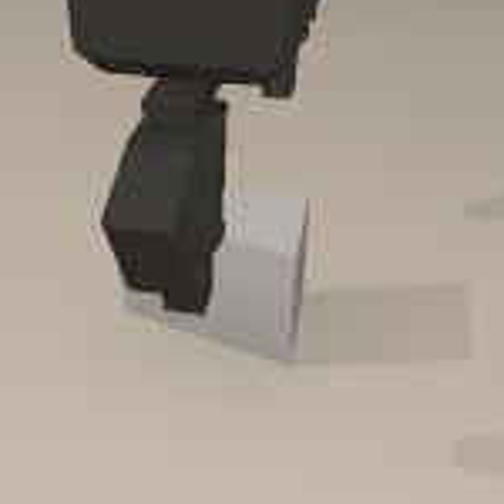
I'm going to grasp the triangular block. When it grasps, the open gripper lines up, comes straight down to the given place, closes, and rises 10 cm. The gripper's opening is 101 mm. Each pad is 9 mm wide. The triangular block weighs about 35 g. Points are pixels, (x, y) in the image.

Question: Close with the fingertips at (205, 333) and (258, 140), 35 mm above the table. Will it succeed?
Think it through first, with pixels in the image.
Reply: Way in: clear.
The fingers overlap it by 3 mm from their tips.
Width at the pads: 26 mm
Once gripped, the pads press on it about 20° from head-on.
Weight: about 35 g
Center of mass: (238, 271), 1 mm horizontally from the middle of where it's gripped
The pads can hold that.
Answer: Yes
